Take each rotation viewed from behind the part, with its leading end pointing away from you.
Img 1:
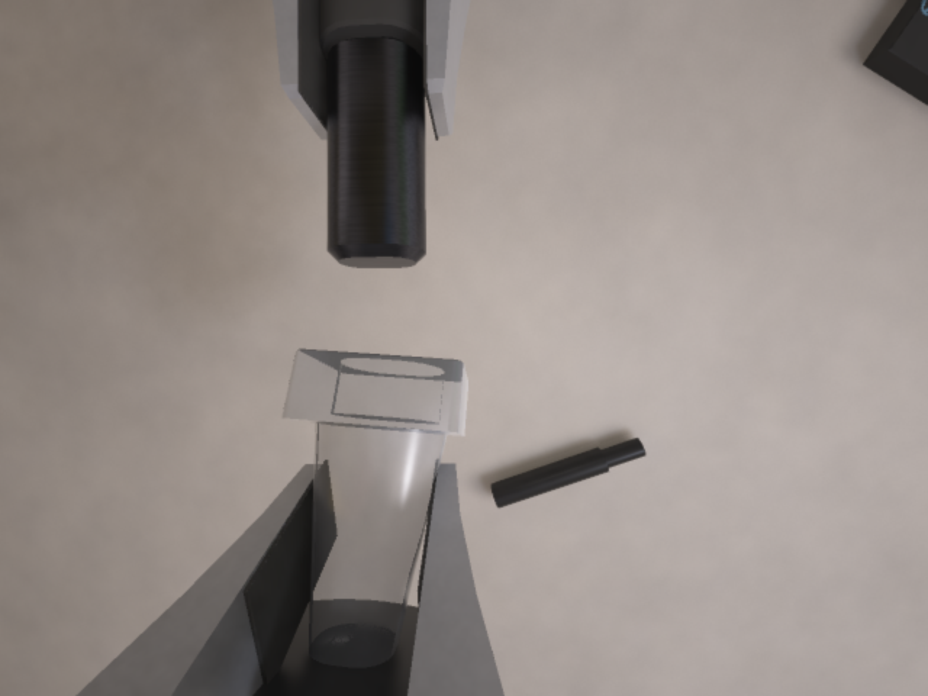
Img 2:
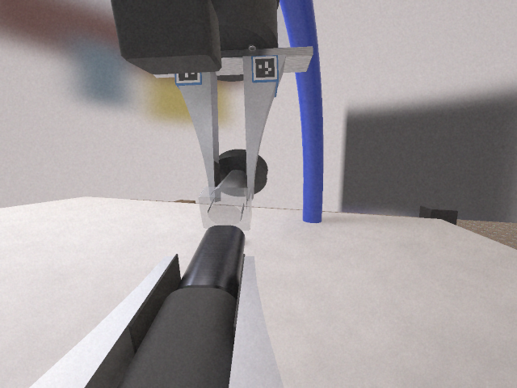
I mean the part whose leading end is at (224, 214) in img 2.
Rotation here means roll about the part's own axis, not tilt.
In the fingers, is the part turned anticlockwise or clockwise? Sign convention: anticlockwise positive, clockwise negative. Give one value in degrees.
2
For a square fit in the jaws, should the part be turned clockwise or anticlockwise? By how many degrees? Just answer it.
2° clockwise
